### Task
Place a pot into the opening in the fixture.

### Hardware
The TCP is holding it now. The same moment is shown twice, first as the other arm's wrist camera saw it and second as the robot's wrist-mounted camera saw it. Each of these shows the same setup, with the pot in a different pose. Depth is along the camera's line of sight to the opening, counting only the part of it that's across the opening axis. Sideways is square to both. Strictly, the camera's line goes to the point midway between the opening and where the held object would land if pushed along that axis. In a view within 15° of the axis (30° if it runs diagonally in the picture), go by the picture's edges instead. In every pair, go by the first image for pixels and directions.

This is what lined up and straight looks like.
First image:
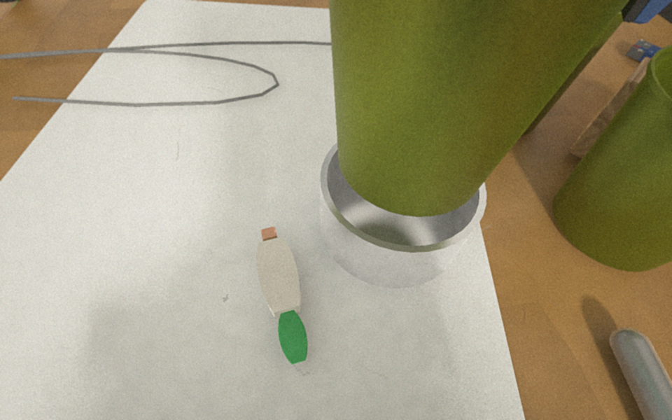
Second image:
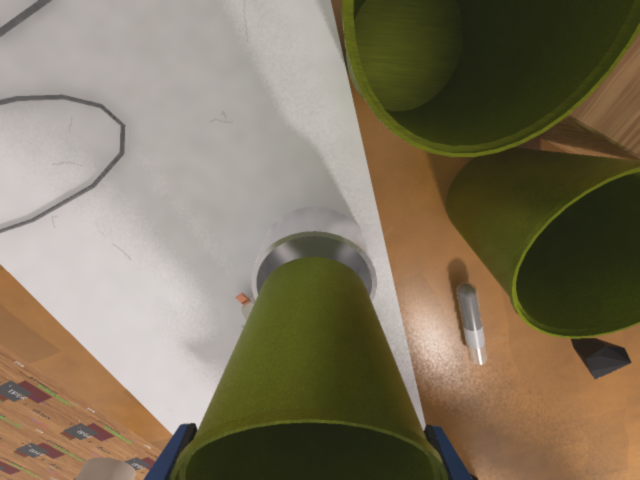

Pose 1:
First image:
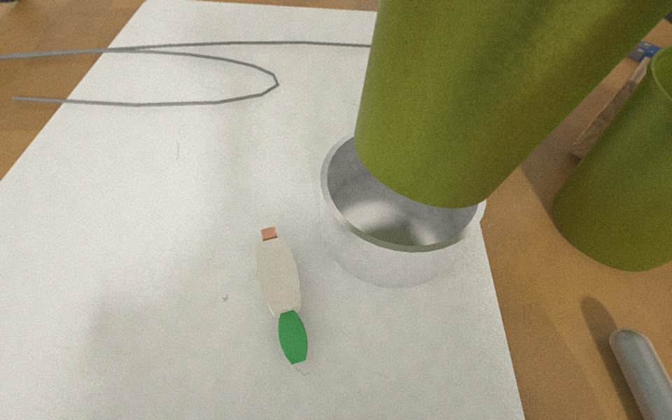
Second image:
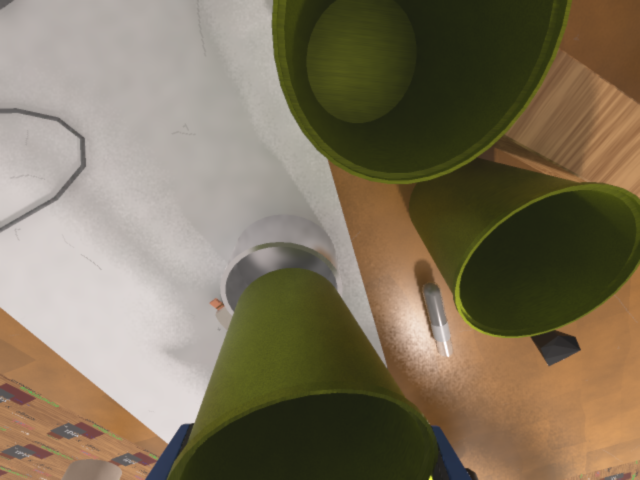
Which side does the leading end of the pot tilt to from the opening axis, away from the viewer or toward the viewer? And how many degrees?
toward, 9 degrees
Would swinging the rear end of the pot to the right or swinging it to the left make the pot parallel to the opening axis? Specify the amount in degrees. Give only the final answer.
left, 7 degrees
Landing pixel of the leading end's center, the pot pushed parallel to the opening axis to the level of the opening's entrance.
[414, 182]
